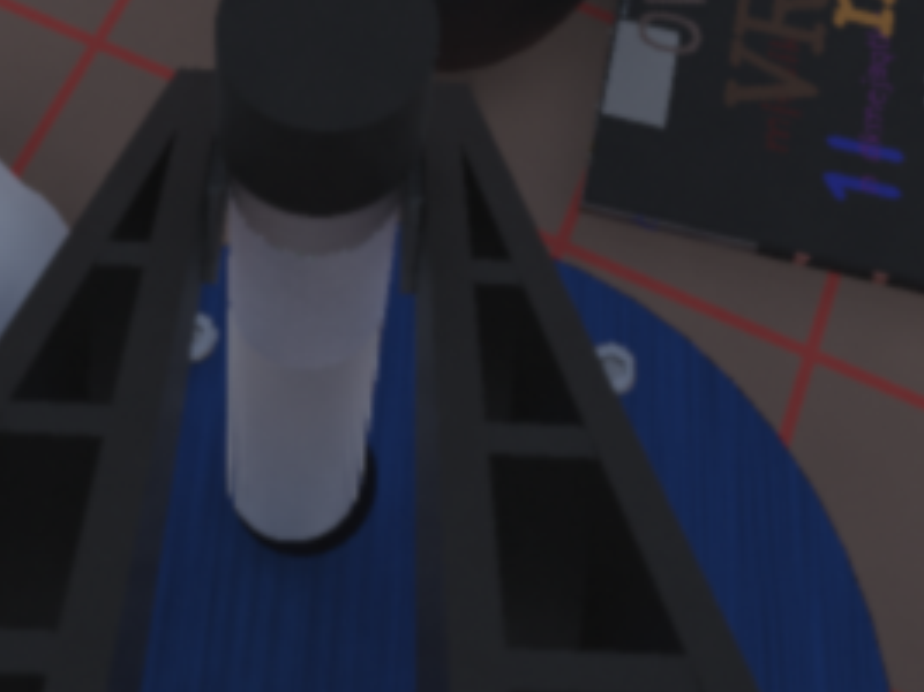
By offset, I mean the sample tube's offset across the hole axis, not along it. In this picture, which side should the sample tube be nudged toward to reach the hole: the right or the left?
It should be nudged toward the right.

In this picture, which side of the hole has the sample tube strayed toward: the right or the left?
It has strayed toward the left.

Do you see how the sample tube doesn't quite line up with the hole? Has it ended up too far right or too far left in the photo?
It's ended up too far left.
